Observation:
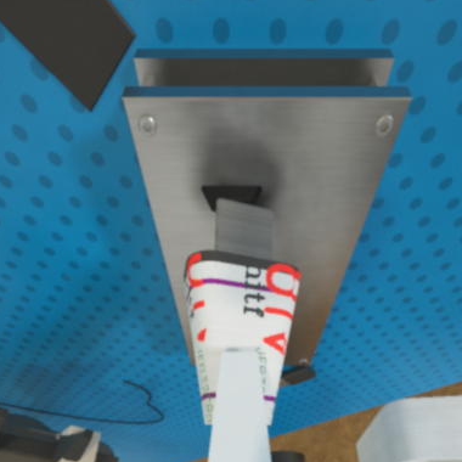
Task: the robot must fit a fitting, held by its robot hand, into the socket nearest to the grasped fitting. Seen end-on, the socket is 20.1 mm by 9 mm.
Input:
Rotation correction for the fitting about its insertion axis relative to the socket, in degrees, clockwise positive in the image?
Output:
-15
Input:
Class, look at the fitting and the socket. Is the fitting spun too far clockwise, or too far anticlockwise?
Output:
clockwise
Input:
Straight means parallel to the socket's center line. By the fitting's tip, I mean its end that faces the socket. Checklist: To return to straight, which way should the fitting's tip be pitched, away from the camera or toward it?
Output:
The tip should be pitched 18° away from the camera.
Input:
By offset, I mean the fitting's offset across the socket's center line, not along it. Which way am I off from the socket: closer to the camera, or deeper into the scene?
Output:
Deeper into the scene.
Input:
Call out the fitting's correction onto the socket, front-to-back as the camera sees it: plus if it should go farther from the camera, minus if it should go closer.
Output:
-2 mm
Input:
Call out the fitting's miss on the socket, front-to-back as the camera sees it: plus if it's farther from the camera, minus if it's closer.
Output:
+2 mm
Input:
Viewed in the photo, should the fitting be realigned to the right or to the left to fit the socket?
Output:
Left
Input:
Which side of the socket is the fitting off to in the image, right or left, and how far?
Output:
Right, 4 mm
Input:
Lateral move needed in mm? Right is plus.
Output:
-4 mm
